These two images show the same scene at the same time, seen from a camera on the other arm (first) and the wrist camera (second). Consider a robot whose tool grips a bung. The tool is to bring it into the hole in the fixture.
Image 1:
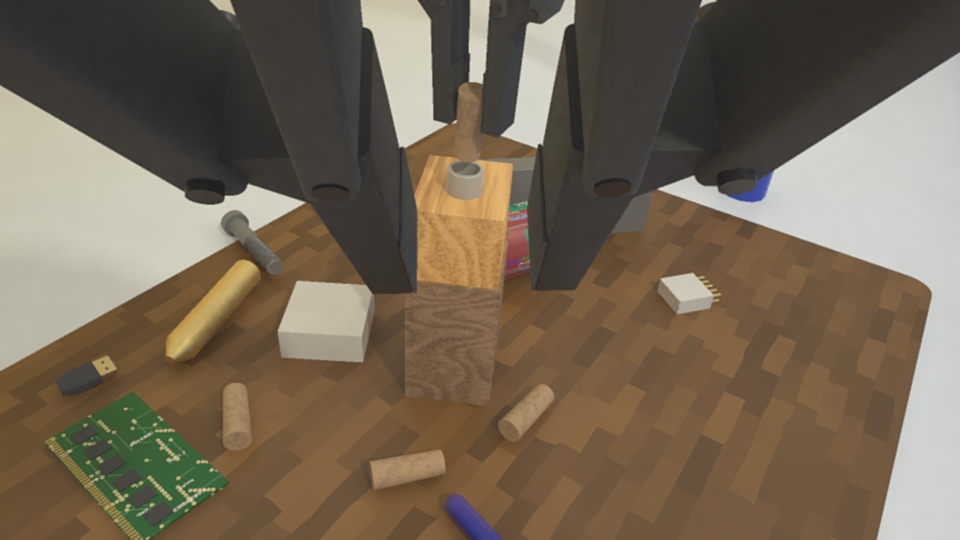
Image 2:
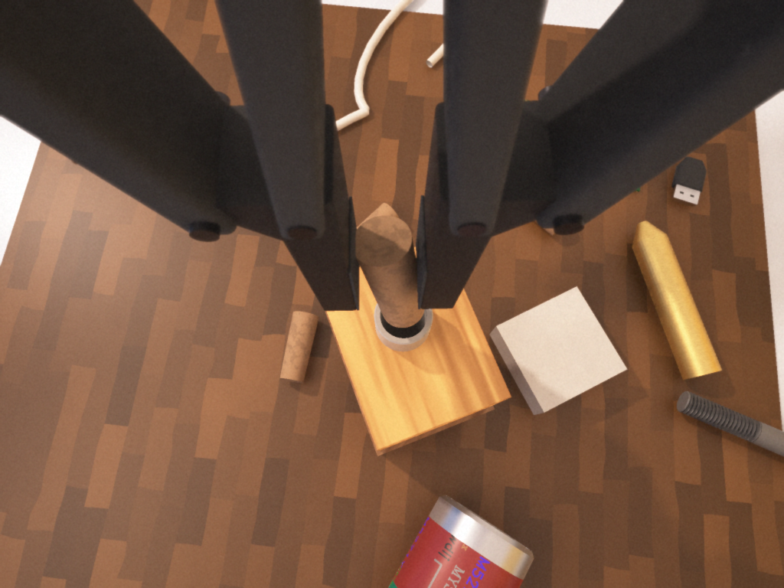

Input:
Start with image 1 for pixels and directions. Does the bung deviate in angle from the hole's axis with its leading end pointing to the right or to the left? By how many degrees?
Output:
2.8 degrees left
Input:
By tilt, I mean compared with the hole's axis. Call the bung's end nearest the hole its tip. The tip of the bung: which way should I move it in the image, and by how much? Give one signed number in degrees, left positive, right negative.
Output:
-2.8°
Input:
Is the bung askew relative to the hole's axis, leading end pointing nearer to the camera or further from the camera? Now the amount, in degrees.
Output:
14.6 degrees further
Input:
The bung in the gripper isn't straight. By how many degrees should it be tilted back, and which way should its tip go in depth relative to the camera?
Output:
14.6°, tip toward the camera
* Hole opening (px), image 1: [465, 168]
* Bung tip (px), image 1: [467, 153]
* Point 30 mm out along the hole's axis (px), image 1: [469, 110]
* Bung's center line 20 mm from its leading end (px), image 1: [471, 120]
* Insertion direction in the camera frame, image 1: [-0.06, 0.81, 0.59]
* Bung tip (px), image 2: [403, 308]
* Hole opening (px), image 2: [403, 315]
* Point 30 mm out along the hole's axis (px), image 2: [406, 287]
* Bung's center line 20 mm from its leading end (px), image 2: [392, 274]
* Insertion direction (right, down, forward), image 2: [0.00, 0.28, 0.96]
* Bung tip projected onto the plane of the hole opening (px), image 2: [402, 314]
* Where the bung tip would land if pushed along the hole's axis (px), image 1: [466, 168]
